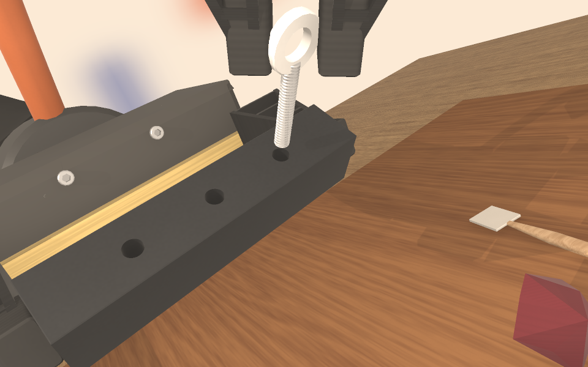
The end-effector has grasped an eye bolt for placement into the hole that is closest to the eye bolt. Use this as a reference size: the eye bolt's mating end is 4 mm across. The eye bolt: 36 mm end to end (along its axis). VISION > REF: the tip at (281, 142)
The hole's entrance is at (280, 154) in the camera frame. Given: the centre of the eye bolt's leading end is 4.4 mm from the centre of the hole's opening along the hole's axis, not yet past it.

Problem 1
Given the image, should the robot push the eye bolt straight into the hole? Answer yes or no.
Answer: Yes. It's lined up and straight, so slide it straight in.
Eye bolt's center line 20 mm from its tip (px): (289, 78)
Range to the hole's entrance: 11.5 cm
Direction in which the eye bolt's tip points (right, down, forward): [-0.12, 0.64, 0.76]
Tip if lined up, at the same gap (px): (282, 142)
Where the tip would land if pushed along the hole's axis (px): (280, 154)
